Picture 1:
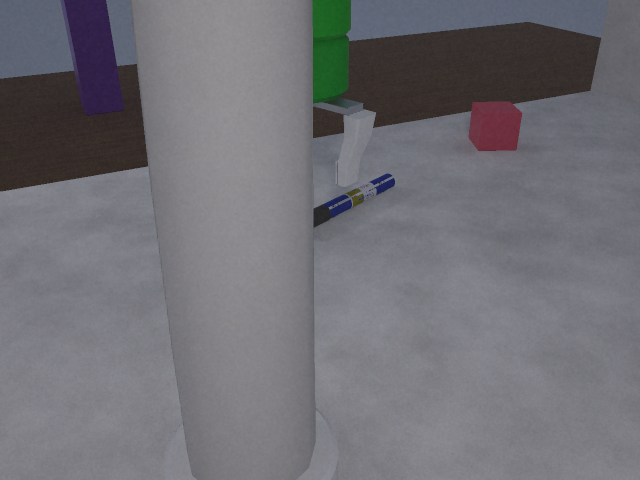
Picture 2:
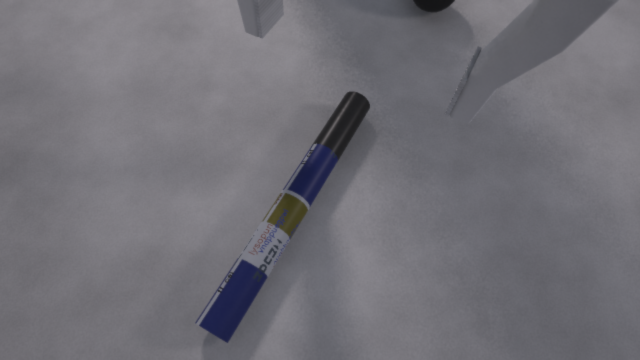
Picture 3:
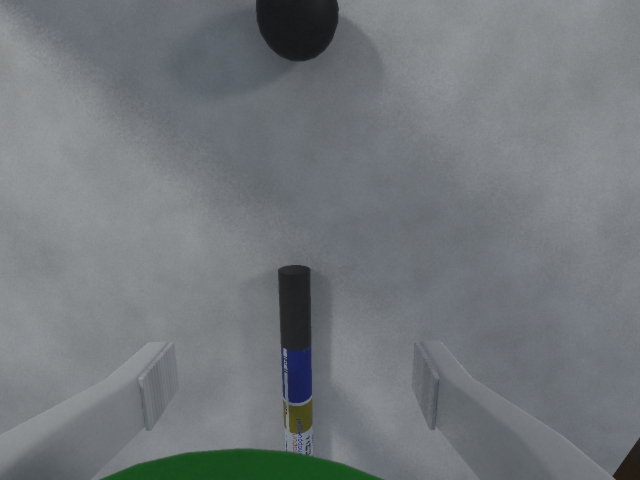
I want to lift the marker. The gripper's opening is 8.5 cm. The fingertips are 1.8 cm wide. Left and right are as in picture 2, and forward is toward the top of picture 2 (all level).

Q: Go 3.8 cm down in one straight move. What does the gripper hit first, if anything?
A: Nothing
